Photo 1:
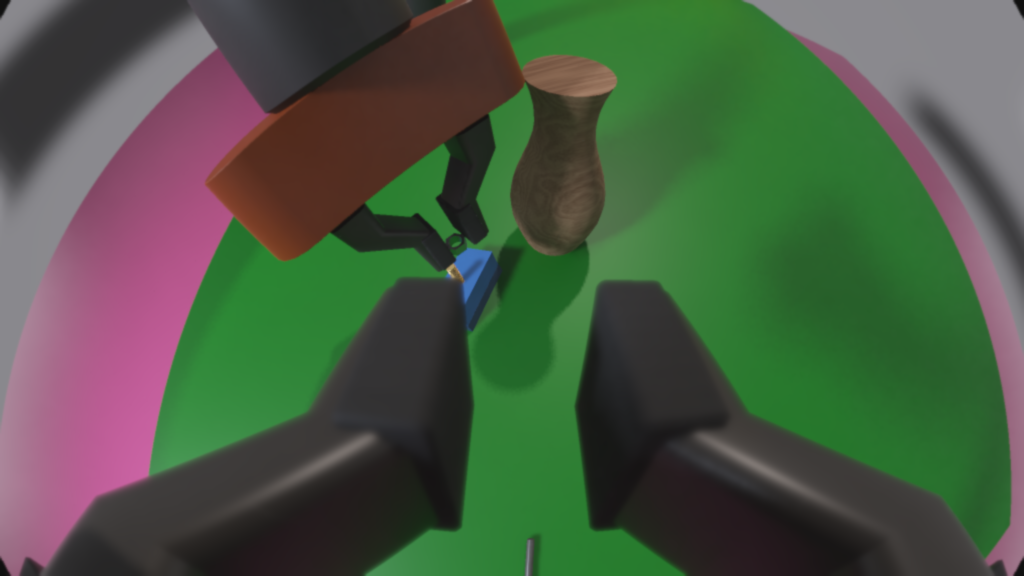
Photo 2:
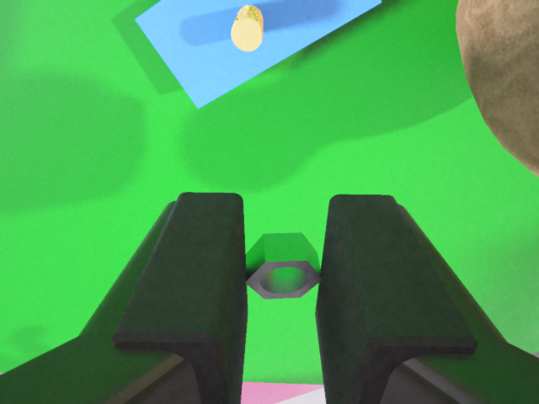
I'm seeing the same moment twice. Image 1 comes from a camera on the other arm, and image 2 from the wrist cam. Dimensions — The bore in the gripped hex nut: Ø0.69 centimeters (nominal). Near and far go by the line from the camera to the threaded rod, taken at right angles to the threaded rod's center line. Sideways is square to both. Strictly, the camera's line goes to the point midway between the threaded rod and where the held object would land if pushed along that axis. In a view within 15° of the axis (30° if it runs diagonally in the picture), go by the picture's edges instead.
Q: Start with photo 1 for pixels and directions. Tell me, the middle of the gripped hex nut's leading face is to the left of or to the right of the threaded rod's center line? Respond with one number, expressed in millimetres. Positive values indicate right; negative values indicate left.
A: 9.1
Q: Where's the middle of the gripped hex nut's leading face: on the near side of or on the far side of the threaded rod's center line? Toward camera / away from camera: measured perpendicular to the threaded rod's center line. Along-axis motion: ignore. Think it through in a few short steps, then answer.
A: Leading end at (457, 247), threaded rod at (450, 266)
Gap along the axis ≈ 31.2 mm
Pushed straight on, it lands at (478, 282)
Its miss has a component of 29.1 px to the near side
Scale that way ≈ 1.25 px/mm
Offset = 29.1 / 1.25 = 23.3 mm
Answer: Near side
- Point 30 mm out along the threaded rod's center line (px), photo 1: (428, 233)
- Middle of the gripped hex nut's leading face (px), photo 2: (281, 252)
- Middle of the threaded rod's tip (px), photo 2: (247, 34)
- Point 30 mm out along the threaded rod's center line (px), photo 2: (236, 88)
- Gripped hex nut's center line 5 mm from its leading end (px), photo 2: (284, 280)
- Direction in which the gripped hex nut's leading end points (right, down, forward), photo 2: [-0.06, -0.70, 0.71]
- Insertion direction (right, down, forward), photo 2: [-0.02, -0.60, 0.80]
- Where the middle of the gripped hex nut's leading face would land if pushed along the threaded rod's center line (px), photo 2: (275, 153)
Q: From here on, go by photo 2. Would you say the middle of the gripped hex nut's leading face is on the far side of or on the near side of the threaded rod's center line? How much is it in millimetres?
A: Far side, 24.4 mm
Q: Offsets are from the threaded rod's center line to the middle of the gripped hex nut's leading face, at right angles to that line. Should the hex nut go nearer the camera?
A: Yes
